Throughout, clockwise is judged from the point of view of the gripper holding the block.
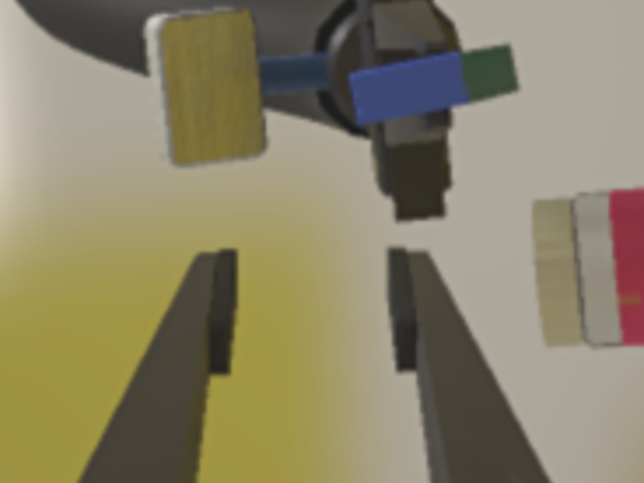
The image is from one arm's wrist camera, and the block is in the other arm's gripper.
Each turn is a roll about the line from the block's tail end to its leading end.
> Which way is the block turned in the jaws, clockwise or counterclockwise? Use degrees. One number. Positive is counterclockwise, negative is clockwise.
-6

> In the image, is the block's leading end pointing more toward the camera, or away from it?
toward

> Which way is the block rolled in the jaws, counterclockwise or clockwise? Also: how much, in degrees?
6° clockwise
